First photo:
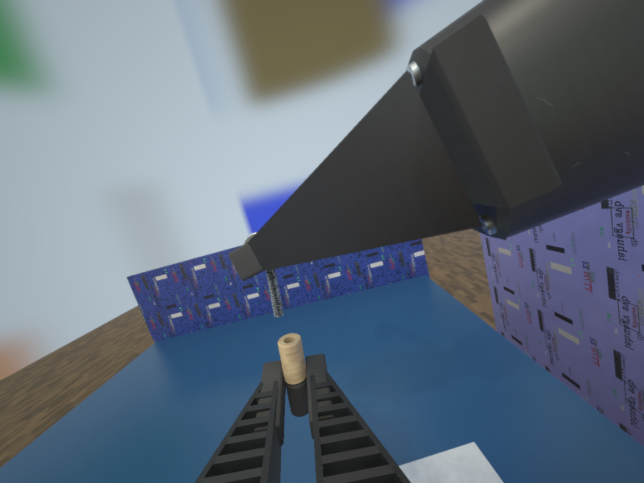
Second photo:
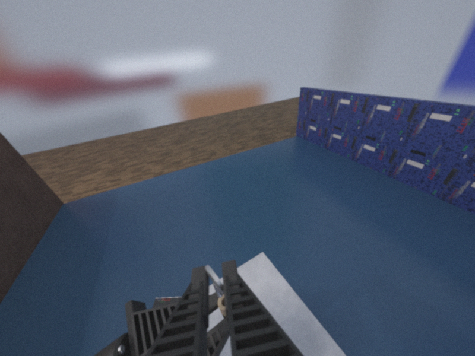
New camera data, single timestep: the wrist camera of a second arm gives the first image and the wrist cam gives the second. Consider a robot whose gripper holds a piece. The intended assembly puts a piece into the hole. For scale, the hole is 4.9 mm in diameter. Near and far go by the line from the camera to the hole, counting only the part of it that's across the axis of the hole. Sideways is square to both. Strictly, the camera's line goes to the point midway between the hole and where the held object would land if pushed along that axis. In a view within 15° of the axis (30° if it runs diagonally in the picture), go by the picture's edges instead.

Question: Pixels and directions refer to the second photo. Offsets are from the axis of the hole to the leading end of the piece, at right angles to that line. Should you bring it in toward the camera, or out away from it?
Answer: In toward the camera
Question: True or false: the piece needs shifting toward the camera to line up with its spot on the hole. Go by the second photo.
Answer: True
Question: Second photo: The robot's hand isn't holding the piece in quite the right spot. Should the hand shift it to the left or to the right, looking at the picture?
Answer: It should shift it to the right.
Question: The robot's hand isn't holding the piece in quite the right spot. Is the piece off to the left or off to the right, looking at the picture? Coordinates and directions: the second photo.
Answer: It's off to the left.
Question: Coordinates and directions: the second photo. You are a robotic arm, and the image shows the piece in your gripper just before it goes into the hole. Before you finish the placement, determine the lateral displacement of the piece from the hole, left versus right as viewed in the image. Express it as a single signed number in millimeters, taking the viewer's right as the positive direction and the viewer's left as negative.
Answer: -1 mm
